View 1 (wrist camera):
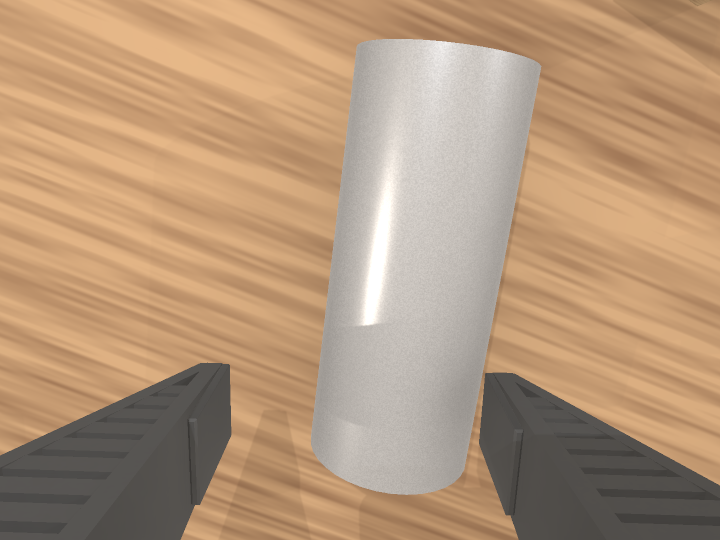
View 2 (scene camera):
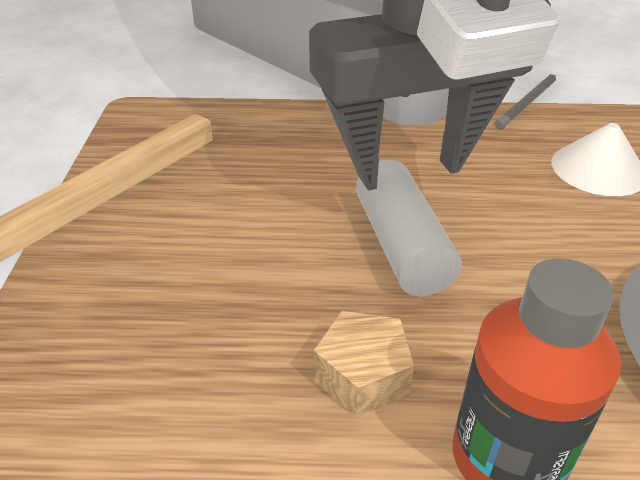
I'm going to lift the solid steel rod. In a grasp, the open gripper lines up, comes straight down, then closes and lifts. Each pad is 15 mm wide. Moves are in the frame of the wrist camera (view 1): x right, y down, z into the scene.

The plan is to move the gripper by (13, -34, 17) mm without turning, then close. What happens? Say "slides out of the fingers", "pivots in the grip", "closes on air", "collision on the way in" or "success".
success

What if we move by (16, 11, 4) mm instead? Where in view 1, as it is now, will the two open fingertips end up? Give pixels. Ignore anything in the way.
(316, 448) and (557, 456)

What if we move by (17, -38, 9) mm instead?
(321, 208) and (553, 216)
